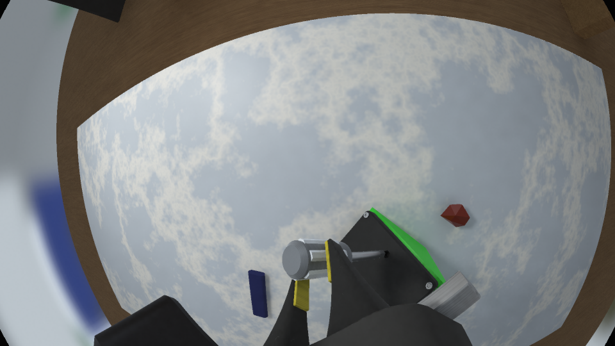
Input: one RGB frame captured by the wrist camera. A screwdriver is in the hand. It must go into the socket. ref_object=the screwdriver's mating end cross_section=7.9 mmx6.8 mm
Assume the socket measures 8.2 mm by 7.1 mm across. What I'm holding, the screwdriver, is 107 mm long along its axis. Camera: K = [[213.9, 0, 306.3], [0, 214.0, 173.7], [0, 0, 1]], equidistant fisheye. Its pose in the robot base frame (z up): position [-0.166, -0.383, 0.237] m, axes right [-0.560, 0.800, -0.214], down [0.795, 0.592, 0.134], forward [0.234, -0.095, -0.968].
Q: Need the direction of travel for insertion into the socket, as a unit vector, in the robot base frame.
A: [0.00, 0.72, -0.69]
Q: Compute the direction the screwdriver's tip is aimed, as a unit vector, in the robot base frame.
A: [-0.09, 0.68, -0.73]
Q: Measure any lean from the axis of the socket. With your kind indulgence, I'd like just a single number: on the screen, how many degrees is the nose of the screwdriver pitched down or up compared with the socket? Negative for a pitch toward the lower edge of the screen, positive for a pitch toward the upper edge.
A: +6.0°
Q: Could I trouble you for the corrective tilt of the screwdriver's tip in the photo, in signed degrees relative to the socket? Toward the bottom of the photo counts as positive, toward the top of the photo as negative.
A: +6.0°
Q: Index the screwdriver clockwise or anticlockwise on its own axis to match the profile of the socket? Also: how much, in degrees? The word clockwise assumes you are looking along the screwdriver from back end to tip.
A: Can't tell exactly from this view: somewhere between 17.0° clockwise and 16.0° anticlockwise. A closer look or another angle would help.
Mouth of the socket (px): (386, 254)
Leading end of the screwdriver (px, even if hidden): (382, 253)
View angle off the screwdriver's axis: 28.7°
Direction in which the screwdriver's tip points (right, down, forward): [0.75, 0.24, 0.62]
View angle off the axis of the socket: 26.5°
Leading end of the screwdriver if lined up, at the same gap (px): (382, 253)
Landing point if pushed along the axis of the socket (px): (386, 254)
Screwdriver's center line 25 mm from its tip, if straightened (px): (368, 252)
